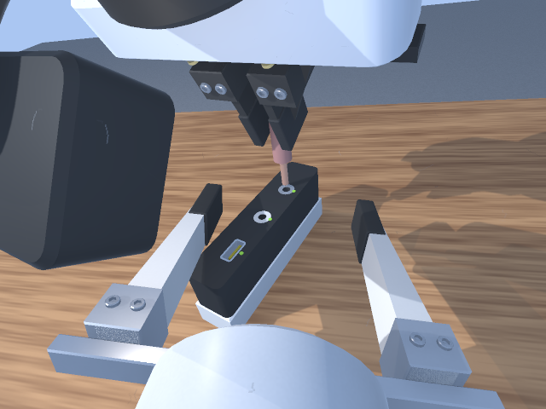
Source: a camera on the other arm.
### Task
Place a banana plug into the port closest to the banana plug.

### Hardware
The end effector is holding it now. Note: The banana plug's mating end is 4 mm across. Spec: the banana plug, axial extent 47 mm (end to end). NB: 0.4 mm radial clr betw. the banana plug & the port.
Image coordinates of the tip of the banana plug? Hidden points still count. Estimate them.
(285,184)
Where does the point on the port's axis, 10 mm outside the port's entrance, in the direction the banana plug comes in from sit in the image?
(284,175)
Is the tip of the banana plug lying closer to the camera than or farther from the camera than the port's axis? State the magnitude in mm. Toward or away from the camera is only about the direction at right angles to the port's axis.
2.6 mm farther
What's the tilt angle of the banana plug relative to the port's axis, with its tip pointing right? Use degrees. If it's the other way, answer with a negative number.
0
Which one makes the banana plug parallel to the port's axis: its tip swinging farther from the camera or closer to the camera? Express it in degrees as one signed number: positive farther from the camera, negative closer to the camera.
0
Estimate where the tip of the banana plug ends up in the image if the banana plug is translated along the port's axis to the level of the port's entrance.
(285,186)
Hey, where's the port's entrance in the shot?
(286,189)
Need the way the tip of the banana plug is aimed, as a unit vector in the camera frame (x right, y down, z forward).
[0.11, 0.76, 0.64]
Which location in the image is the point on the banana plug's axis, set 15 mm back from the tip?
(283,163)
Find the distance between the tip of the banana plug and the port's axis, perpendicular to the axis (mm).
2.6
